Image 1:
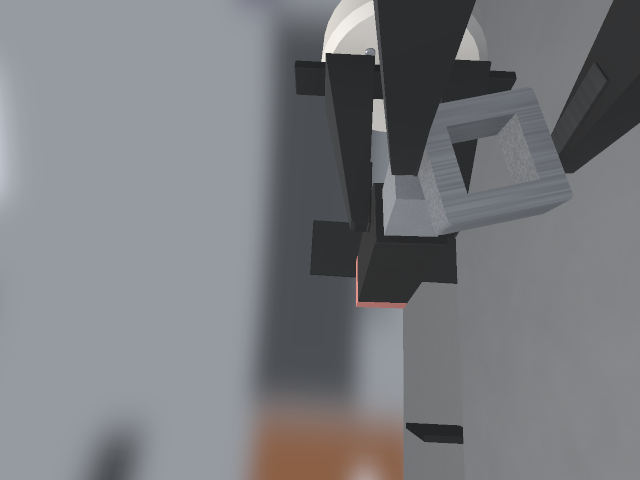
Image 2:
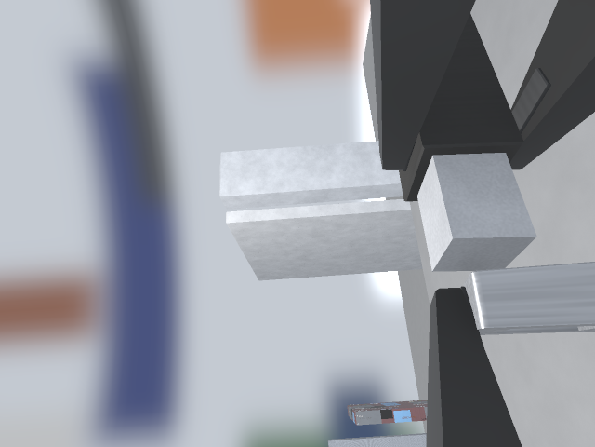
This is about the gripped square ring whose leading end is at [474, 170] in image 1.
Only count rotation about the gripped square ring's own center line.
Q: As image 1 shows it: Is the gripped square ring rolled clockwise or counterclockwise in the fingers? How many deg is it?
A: 11 degrees counterclockwise
